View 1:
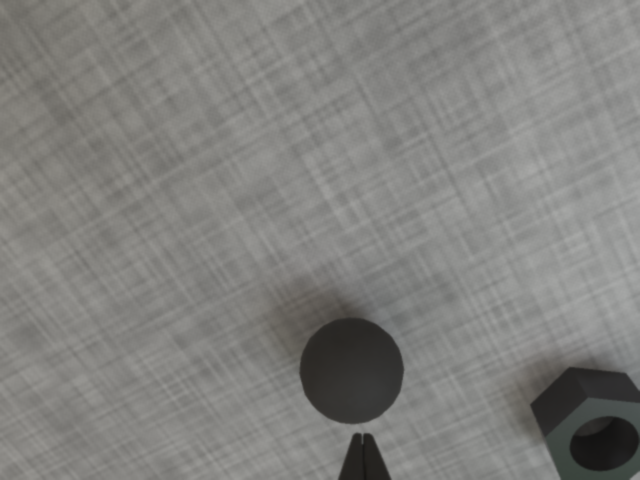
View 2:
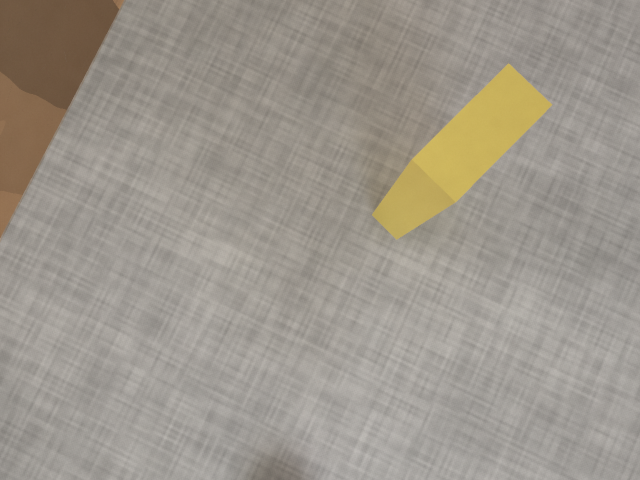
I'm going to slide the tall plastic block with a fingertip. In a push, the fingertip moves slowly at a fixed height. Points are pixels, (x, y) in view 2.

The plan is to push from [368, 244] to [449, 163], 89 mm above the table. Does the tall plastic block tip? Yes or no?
Yes
